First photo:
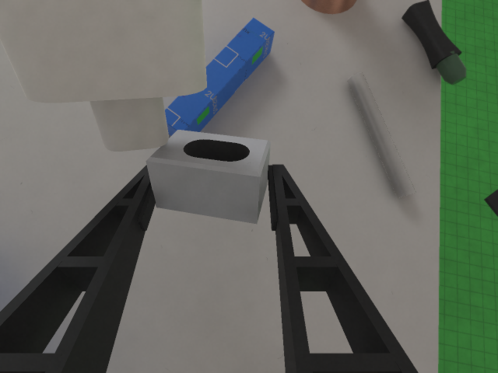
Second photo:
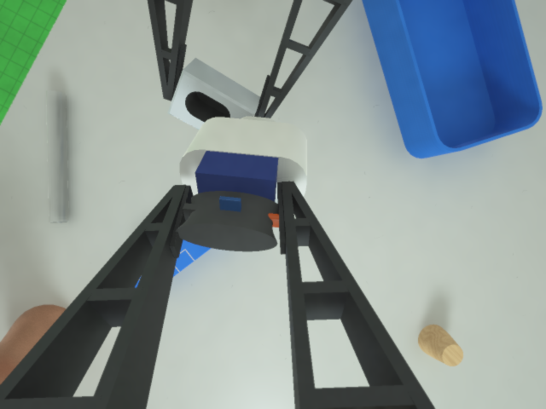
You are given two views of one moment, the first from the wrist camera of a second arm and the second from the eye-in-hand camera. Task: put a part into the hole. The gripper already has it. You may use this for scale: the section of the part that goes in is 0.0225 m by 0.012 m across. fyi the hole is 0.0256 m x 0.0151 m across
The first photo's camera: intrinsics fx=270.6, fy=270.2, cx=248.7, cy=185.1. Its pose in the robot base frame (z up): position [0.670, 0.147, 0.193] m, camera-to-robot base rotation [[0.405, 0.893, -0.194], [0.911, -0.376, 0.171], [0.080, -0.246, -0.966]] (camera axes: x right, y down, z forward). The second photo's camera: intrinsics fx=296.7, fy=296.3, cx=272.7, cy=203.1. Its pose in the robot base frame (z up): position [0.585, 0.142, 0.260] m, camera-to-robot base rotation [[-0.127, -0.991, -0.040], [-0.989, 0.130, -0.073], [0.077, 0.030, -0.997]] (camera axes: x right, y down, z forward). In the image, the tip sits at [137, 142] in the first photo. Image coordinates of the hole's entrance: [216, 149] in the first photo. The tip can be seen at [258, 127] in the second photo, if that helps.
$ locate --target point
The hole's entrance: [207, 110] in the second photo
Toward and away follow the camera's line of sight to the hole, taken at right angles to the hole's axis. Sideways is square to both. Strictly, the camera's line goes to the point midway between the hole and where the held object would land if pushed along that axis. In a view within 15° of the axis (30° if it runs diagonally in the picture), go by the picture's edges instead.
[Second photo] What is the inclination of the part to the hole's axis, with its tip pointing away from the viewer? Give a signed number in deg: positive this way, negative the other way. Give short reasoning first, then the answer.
If it were straight, the part would be seen about 27° from end-on
It's seen about 27° from end-on
Its back end leans 27 - 27 = 0°
Answer: 0

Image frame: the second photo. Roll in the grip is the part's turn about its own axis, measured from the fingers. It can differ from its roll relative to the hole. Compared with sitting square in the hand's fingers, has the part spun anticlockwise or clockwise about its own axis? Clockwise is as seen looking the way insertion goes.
clockwise

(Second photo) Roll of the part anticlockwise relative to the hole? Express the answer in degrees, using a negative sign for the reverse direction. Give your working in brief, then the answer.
Across its tip, its midline runs from [239, 125] to [277, 128]
Matched to the hole, that would run from [241, 117] to [275, 136]
So it's rolled about 27° anticlockwise
Answer: +27
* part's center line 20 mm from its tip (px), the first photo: [124, 86]
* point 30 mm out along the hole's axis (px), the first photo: [212, 66]
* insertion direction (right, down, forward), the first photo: [-0.03, 0.81, 0.58]
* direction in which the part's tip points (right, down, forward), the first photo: [-0.03, 0.81, 0.58]
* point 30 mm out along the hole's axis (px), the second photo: [191, 136]
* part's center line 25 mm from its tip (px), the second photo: [251, 150]
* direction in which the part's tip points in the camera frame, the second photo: [0.09, -0.65, 0.76]
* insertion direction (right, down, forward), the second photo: [0.10, -0.65, 0.76]
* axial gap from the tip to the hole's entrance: 3.3 mm
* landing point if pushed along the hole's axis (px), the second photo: [259, 124]
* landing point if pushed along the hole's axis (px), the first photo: [139, 150]

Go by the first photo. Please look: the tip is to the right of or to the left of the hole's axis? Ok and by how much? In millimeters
left, 28.1 mm

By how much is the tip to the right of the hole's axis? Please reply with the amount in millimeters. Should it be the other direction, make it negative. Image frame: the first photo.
-28.1
